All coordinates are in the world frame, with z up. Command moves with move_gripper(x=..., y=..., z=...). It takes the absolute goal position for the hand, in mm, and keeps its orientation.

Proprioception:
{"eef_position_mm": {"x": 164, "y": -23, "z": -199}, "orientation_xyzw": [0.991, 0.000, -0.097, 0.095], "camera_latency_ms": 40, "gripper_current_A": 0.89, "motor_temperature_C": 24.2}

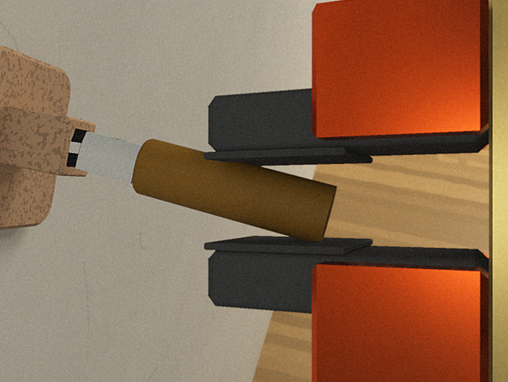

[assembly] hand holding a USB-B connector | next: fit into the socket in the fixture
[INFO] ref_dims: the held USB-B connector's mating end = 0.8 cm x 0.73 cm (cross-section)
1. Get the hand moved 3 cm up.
move_gripper(x=164, y=-23, z=-169)
